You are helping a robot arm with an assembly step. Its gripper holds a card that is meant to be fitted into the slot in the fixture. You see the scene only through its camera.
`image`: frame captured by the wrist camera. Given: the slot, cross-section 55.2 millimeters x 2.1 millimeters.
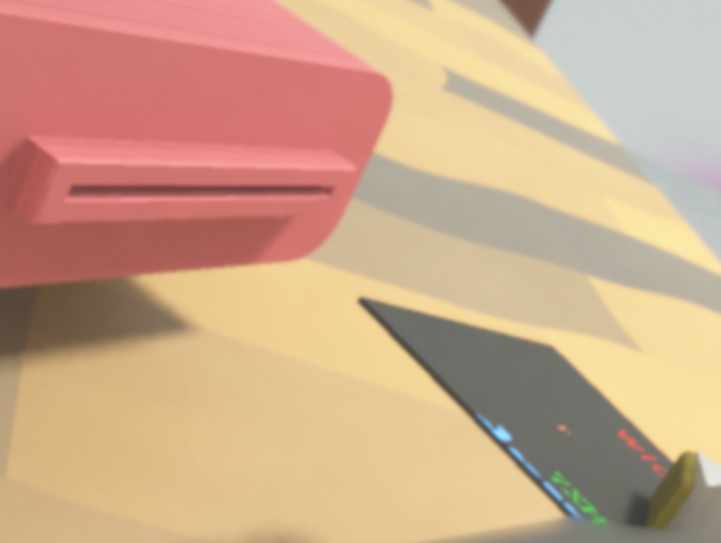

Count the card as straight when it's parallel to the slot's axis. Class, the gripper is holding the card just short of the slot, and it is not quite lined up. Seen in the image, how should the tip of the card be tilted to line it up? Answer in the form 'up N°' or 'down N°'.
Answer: down 8°

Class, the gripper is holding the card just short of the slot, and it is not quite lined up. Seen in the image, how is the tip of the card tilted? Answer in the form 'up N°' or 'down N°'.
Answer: up 8°

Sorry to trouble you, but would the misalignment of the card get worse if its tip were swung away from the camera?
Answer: Yes

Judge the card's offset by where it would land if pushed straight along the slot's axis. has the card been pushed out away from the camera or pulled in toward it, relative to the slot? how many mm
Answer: pulled in toward the camera, 6.6 mm

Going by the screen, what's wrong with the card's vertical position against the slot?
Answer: It's high

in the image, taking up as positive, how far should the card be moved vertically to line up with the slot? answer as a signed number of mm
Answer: -5.6 mm

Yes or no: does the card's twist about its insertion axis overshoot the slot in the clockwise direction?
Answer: Yes

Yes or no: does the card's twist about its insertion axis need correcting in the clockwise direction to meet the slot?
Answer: No

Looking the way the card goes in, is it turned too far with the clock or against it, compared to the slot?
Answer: With it
